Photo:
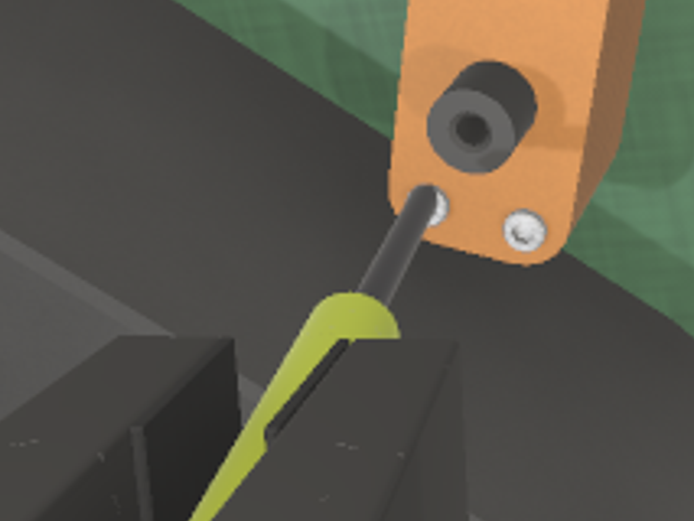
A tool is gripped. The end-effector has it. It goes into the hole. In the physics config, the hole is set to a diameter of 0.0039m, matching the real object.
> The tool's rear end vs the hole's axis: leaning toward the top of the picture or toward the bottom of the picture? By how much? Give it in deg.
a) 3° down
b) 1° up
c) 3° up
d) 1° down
c
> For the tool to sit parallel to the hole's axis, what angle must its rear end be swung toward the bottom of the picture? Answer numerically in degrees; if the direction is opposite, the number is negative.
3
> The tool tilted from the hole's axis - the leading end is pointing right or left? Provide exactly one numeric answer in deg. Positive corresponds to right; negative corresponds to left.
-8
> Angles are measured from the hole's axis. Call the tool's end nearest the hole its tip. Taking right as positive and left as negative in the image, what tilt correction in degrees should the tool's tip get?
8°
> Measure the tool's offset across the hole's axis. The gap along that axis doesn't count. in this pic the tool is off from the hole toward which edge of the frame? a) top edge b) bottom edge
b
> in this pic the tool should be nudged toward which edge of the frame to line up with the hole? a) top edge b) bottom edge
a
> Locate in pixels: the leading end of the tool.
(431,185)
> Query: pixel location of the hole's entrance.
(470,132)
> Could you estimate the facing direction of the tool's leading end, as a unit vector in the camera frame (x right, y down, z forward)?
[0.00, -0.45, 0.89]
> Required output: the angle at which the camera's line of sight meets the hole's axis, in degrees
28°
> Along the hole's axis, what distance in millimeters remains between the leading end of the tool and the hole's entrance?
8 mm
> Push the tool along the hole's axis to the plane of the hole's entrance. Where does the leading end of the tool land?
(453,157)
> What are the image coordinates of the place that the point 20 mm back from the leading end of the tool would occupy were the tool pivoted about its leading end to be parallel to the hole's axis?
(372,260)
